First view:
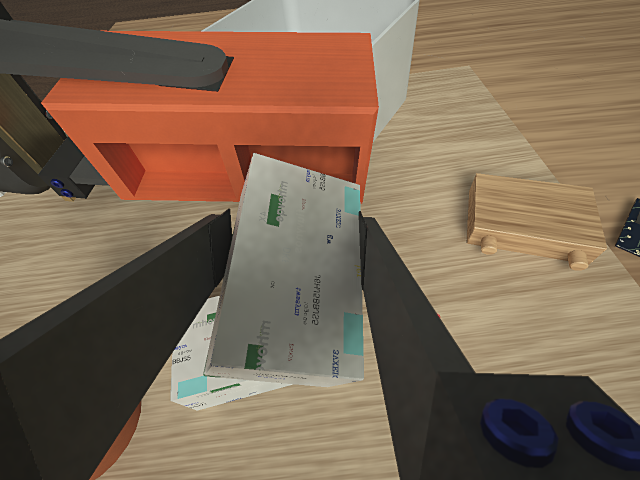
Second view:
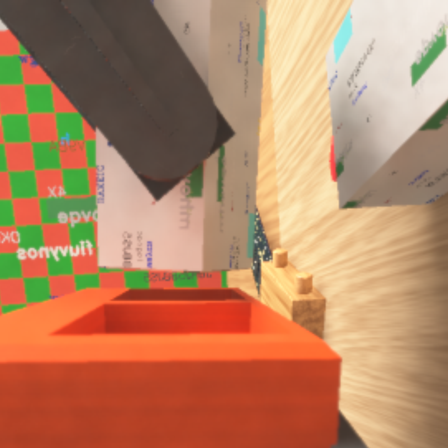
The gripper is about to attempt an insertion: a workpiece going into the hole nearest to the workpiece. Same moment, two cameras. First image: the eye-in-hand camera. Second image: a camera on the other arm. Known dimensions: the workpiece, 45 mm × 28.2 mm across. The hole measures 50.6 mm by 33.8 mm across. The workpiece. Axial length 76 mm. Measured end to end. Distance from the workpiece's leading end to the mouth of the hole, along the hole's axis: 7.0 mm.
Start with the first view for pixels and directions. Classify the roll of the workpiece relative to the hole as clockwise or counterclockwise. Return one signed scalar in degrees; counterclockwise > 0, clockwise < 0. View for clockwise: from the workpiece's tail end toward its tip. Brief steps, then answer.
Across its tip, its midline runs from (248, 175) to (344, 202)
Matched to the hole, that would run from (248, 187) to (349, 190)
So it's rolled about 22° clockwise
Answer: -22
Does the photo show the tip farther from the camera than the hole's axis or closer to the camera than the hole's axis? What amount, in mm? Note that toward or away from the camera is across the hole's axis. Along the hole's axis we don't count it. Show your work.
The first view: tip at (298, 189), hole at (299, 175)
The second view: tip at (183, 268), hole at (179, 293)
Let g be the gap along the axis, d the offset away from the first view's camera, and s the offset to the right in the first view
s ≈ 0.1 mm
In the first view it looks 5.9 mm out along the axis: 0.73 g + 0.69 d = 5.9
In the second view it looks 1.1 mm across the axis (right is positive): 0.99 d + 0.13 s = 1.1
Solving: g = 7.0 mm, d = 1.1 mm
Answer: Farther, 1.1 mm
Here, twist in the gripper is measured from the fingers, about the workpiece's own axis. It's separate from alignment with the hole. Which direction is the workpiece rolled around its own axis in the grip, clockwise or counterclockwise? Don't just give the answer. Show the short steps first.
Across its tip, its midline runs from (248, 175) to (344, 202)
Square in the fingers, that would run from (248, 187) to (349, 190)
So it's rolled about 22° clockwise
Answer: Clockwise
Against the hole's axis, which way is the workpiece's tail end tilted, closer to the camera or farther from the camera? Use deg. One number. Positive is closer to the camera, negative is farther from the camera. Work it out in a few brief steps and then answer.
If it were straight, the workpiece would be seen about 49° from end-on
It's seen about 51° from end-on
Its tail end leans 51 - 49 = 2° farther from the camera, so its tip points closer to the camera
Answer: -2
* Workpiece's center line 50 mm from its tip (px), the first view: (287, 299)
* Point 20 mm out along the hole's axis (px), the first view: (296, 211)
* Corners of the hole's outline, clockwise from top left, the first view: (233, 144), (360, 146), (353, 200), (249, 198)
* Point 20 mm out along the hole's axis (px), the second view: (178, 220)
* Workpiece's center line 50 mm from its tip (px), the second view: (187, 70)
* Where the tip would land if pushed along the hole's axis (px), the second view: (183, 293)
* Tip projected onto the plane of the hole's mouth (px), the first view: (299, 177)
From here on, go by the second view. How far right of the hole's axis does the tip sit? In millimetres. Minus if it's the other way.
1.1
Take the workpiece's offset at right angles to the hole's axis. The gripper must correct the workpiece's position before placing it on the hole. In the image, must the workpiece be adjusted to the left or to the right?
To the left
